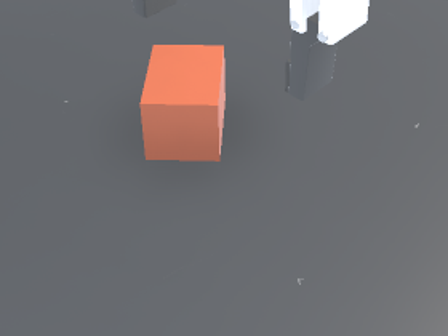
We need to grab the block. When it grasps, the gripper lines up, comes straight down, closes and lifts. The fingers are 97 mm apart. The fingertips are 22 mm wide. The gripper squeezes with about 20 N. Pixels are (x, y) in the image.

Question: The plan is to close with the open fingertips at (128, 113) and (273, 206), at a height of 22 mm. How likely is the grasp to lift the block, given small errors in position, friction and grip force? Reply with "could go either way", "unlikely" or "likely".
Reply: unlikely
